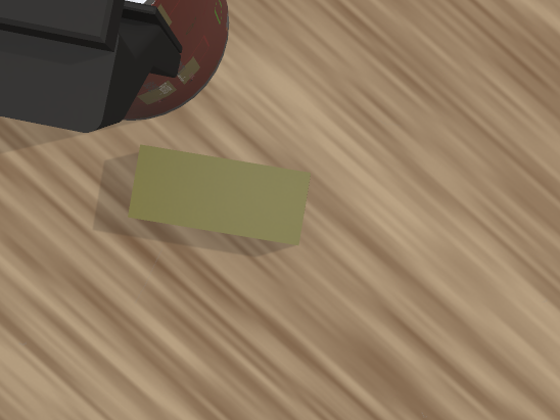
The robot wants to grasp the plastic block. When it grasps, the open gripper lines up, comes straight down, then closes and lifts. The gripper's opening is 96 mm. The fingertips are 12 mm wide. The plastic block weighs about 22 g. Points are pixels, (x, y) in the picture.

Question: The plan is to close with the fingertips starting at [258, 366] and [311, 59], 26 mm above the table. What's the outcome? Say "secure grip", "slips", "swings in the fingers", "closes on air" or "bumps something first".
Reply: closes on air
